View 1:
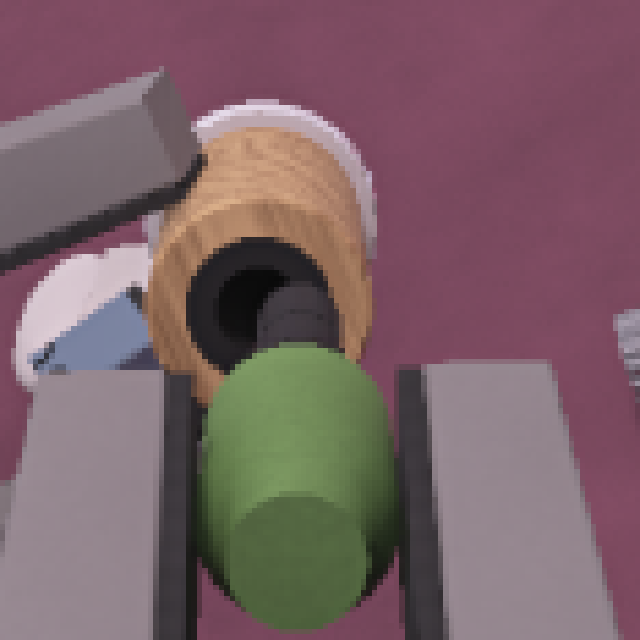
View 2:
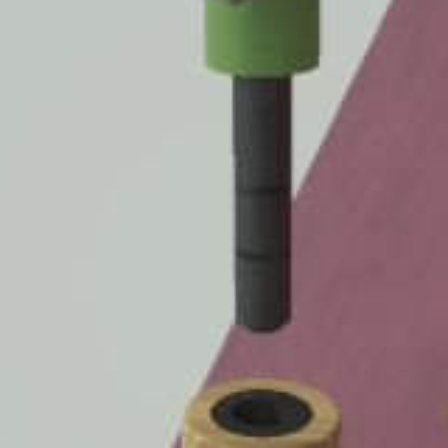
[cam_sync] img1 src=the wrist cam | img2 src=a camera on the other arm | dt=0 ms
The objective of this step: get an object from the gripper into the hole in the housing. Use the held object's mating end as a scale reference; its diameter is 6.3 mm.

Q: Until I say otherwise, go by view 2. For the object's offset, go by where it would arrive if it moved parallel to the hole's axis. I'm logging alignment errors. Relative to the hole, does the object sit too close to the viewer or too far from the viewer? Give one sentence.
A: It sits too far from the viewer.
